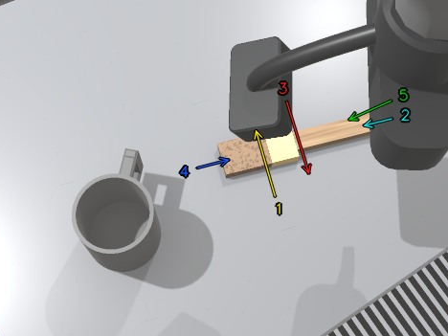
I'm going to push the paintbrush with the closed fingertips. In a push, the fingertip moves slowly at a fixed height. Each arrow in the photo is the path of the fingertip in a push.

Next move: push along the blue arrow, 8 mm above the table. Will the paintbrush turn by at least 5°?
No.
